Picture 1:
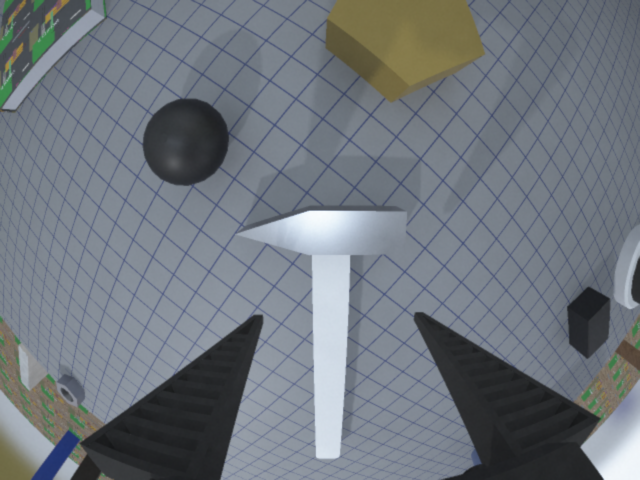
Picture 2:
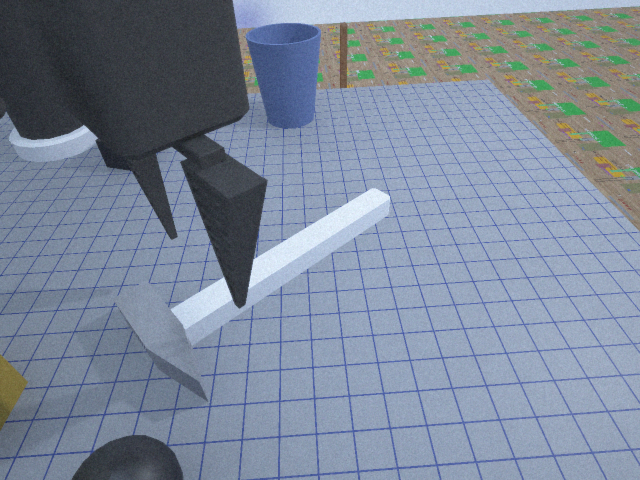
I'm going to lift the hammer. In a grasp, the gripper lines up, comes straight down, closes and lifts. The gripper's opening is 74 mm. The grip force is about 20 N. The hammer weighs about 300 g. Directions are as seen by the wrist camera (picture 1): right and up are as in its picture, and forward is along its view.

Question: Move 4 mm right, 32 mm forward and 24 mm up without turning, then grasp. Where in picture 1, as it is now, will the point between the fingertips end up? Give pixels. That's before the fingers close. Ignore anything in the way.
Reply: (343, 264)

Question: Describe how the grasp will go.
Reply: It's held firmly, and lifts cleanly.

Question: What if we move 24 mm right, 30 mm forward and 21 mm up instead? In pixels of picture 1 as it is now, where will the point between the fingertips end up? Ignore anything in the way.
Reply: (377, 269)
